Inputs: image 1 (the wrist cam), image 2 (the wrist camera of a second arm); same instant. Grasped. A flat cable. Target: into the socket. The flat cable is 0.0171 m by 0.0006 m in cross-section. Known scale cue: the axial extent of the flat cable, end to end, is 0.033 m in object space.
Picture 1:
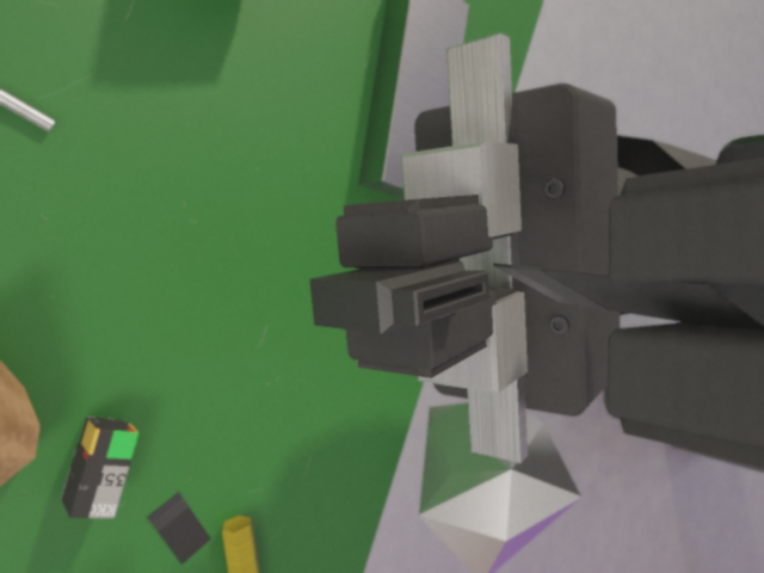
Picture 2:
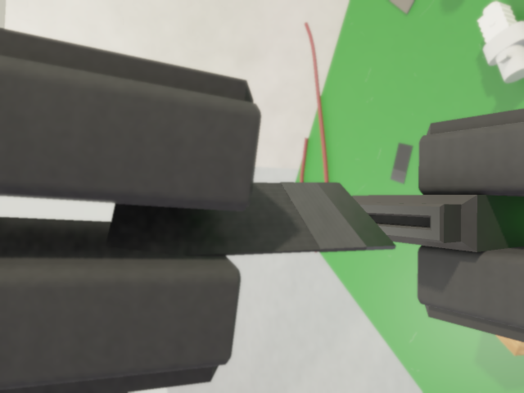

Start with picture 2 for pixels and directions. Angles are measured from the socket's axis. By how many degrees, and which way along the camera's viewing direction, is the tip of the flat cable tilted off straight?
18.2° toward the camera
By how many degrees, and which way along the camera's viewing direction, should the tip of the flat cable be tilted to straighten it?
18.2° away from the camera
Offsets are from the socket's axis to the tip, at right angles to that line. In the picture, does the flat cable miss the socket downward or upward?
It misses upward in the picture.
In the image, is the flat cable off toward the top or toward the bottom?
Top
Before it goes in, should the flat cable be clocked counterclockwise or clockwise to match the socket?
counterclockwise
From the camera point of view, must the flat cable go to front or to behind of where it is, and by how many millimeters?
To behind, 5.8 mm
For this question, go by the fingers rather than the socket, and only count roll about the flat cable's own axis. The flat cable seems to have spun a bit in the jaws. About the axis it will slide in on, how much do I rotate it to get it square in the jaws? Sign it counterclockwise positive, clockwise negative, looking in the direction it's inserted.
21.0°
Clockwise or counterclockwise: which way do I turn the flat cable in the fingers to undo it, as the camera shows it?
counterclockwise
